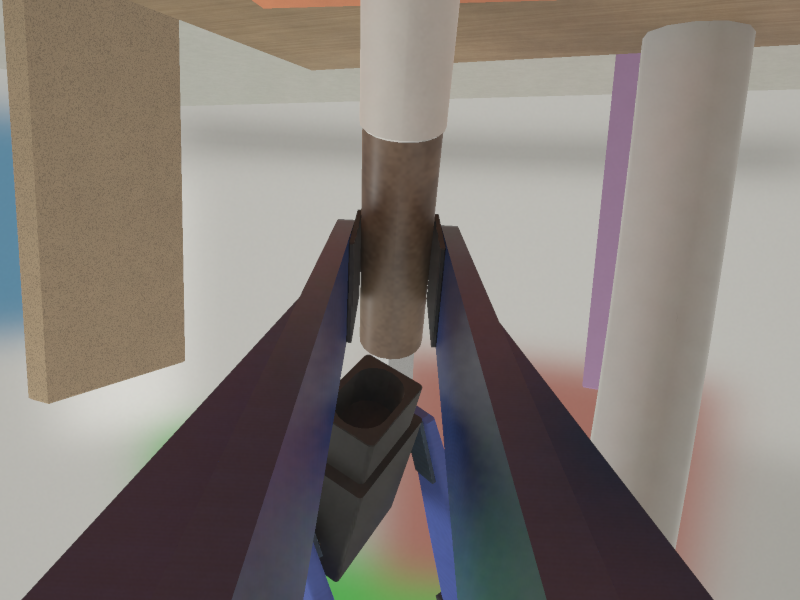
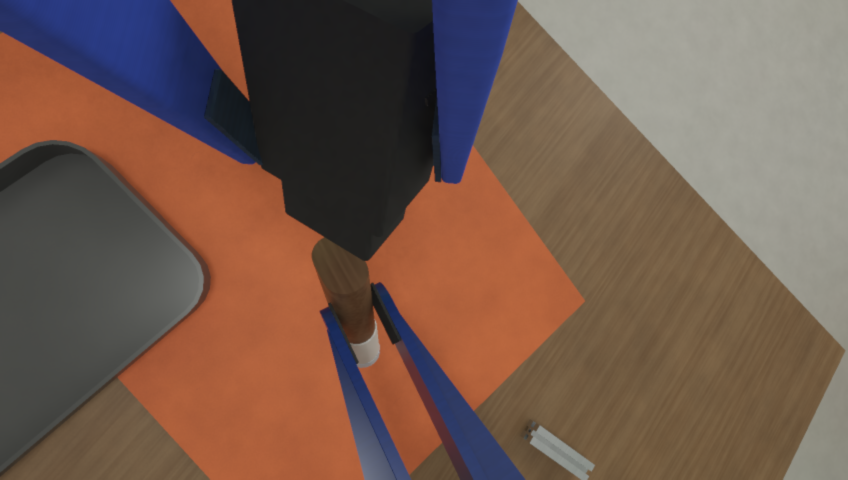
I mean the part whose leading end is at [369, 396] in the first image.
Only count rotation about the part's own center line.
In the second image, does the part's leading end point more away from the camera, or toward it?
away
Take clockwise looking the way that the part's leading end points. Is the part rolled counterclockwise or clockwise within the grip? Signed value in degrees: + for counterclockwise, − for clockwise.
-23
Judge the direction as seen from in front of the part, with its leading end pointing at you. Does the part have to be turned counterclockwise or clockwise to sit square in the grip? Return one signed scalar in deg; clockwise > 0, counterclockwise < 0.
23
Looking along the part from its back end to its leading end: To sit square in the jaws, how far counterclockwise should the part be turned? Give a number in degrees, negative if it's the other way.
23
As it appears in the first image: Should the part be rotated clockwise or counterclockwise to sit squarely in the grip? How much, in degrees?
clockwise, 23°
